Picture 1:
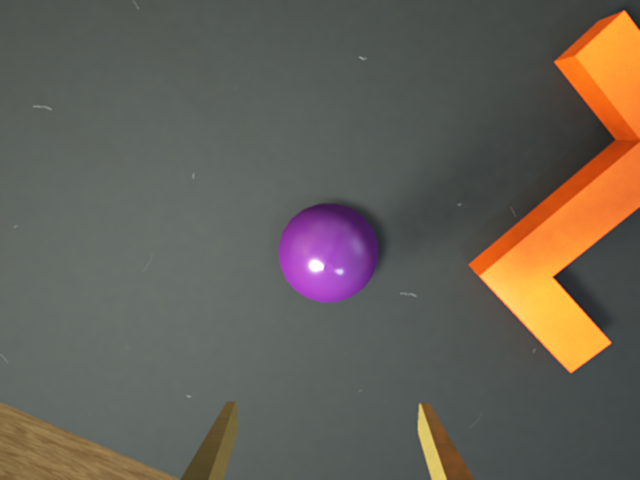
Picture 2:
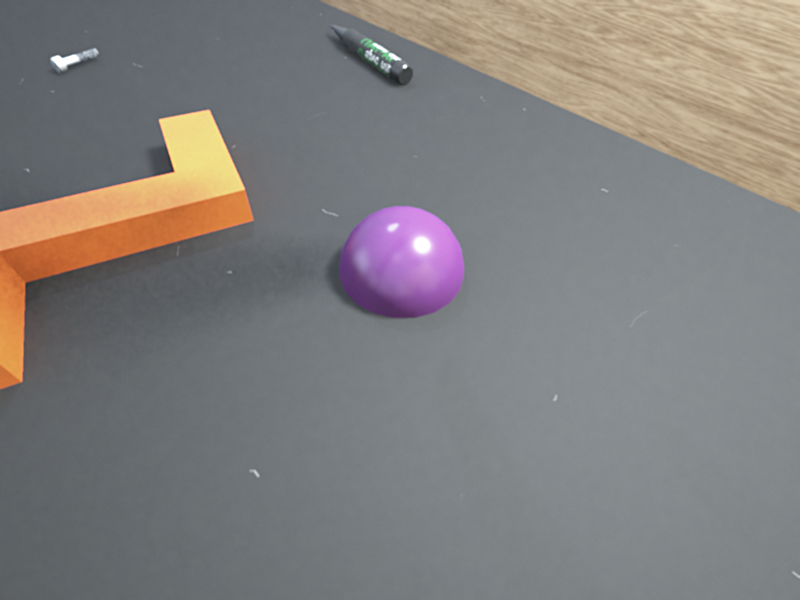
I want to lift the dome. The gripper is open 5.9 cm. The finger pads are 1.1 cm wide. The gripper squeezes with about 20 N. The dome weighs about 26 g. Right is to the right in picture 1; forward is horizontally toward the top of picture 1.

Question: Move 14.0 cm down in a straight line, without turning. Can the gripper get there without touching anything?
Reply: No.
